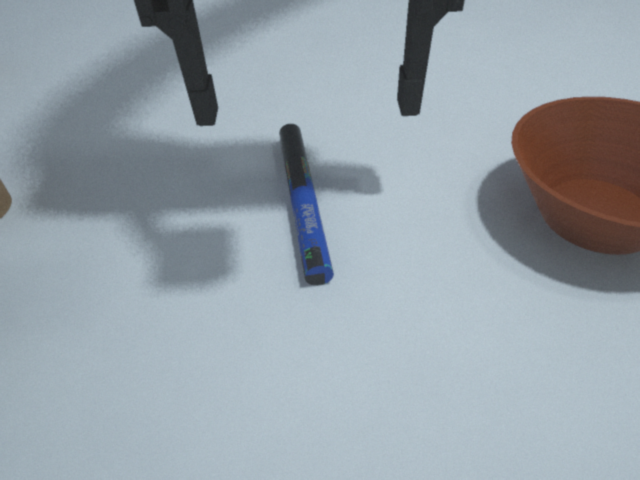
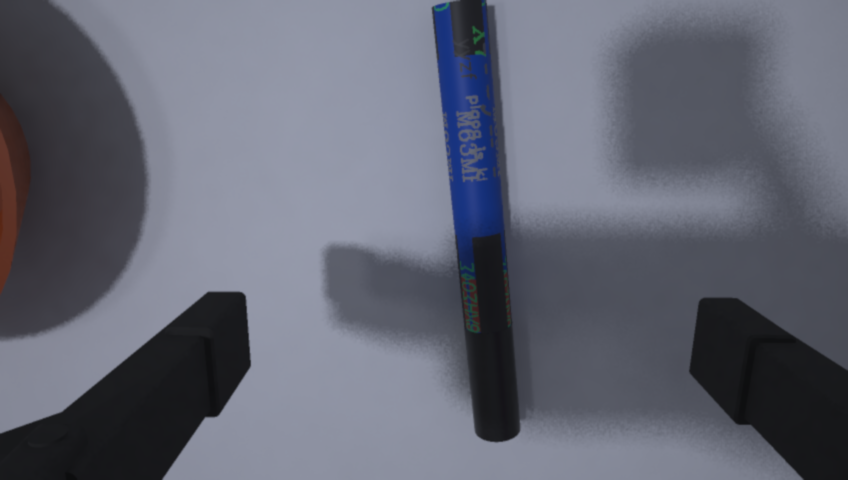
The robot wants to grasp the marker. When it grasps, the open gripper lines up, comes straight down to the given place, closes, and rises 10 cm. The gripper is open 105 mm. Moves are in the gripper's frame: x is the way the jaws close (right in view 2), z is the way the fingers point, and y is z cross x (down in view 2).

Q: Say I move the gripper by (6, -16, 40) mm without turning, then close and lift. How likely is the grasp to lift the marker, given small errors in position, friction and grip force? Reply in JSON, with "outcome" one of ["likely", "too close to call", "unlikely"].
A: {"outcome": "unlikely"}

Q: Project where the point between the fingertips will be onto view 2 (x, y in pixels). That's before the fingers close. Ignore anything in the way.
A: (481, 230)
